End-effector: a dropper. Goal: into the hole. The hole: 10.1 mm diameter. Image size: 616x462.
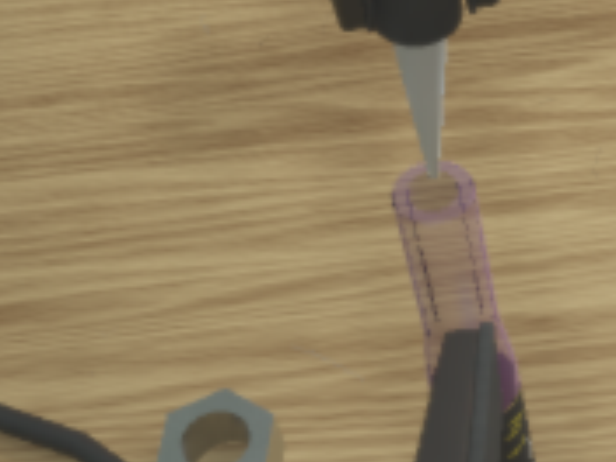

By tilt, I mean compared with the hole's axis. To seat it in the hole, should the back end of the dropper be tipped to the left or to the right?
left
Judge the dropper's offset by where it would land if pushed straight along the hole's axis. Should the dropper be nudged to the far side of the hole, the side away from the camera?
Yes
